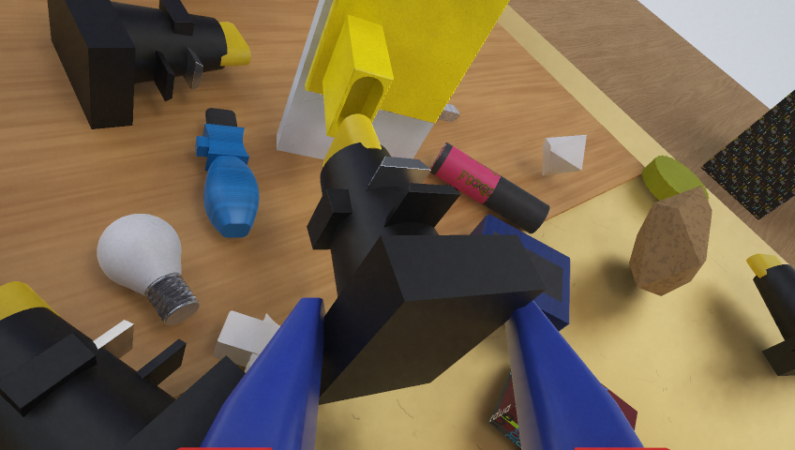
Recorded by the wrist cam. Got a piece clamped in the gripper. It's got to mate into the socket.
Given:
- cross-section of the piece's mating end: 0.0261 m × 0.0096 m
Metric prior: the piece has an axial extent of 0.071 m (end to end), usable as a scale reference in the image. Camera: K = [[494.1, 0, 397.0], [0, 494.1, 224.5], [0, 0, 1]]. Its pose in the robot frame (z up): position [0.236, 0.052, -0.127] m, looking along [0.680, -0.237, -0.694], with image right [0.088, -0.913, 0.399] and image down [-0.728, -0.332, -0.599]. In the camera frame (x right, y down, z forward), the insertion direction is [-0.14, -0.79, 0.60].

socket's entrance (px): (358, 109)
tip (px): (345, 143)
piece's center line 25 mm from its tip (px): (367, 204)
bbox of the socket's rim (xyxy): [335, 76, 383, 138]
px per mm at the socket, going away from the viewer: 2.3
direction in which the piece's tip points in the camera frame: [-0.31, -0.80, 0.51]
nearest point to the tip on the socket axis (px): (364, 147)
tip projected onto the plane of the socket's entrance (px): (341, 104)
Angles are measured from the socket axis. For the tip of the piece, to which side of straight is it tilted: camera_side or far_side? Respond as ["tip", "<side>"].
["tip", "camera_side"]
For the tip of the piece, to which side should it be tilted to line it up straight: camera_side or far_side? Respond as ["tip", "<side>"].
["tip", "far_side"]
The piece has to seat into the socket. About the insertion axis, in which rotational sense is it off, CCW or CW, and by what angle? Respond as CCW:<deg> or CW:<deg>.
CW:2
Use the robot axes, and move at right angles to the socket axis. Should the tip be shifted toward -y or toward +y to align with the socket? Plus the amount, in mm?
6.2 mm -y
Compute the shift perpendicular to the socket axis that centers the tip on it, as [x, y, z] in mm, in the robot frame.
[1.6, -6.2, 0.0]
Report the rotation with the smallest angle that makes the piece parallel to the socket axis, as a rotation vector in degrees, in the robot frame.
[0, 0, -11]
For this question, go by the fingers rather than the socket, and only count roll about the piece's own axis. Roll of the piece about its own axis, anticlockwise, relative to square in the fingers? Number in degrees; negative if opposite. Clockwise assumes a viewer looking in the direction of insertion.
-27
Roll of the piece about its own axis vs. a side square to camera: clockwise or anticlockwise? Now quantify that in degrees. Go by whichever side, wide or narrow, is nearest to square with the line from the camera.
35° clockwise
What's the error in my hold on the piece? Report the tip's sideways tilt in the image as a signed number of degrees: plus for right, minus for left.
-10°
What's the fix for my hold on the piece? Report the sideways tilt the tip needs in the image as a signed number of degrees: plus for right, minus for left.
10°
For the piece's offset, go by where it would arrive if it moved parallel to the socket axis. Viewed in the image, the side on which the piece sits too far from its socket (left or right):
Left
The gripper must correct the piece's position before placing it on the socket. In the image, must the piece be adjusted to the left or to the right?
To the right
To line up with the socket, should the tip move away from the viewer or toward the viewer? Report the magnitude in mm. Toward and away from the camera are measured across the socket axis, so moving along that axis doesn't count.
2.7 mm away
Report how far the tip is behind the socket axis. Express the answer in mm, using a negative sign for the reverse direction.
-2.7
